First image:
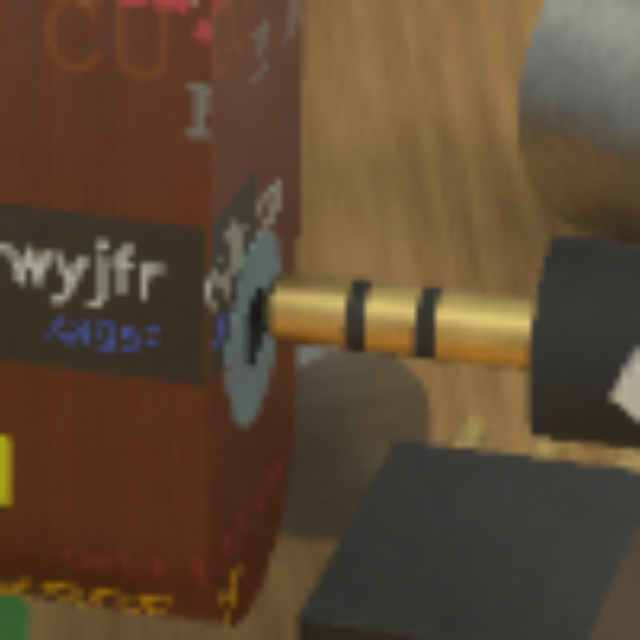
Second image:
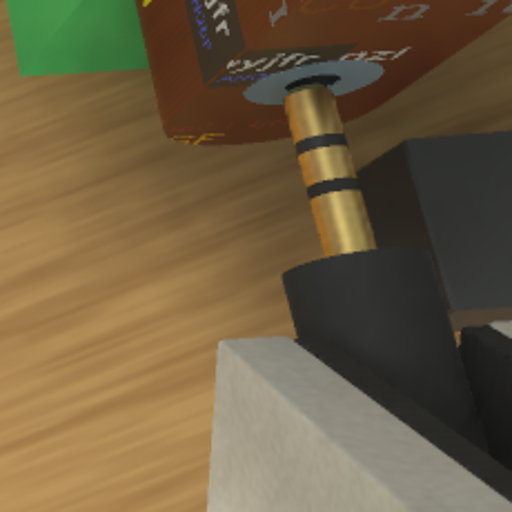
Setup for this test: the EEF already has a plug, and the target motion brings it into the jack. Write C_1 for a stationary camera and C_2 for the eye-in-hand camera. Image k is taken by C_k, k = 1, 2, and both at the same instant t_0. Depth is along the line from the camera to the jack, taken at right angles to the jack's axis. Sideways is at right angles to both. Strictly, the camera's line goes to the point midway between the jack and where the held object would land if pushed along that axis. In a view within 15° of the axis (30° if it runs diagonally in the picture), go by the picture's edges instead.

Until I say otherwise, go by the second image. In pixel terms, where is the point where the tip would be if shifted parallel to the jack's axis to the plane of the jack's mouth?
(301, 75)
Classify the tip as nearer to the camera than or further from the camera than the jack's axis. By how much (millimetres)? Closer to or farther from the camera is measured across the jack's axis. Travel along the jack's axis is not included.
3 mm nearer
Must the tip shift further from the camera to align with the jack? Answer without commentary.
Yes
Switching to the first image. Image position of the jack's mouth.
(254, 327)
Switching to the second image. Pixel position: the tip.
(305, 89)
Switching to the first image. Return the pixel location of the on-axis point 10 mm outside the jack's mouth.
(449, 352)
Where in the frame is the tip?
(269, 305)
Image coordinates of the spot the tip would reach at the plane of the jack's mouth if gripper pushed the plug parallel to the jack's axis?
(246, 302)
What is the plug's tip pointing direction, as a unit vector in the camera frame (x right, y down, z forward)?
[-0.98, -0.13, 0.16]
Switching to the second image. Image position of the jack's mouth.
(312, 82)
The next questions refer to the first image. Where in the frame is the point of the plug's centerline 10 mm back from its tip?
(467, 327)
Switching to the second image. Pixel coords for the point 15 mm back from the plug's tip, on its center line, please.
(358, 278)
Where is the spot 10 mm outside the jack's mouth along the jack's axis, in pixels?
(343, 205)
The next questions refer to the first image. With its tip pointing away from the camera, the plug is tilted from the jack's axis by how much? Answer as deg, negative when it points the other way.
-1
